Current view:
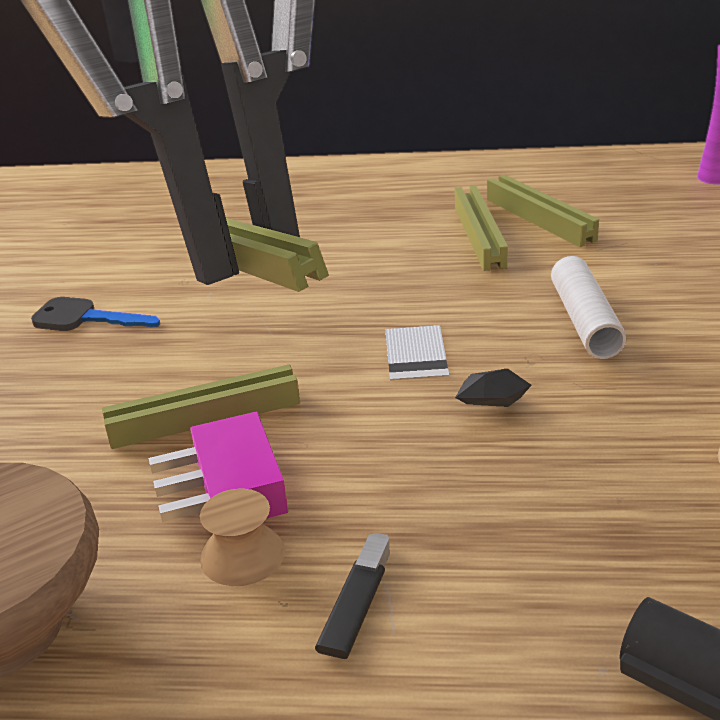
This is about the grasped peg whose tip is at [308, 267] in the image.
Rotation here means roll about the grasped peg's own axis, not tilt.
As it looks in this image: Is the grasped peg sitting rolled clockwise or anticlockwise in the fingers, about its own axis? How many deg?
Anticlockwise, 8°

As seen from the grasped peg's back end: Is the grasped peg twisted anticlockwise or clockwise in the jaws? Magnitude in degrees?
Clockwise, 8°

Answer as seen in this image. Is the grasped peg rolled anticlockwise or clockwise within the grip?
Anticlockwise

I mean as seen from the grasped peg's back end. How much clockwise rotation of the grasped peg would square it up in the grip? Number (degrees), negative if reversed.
-8
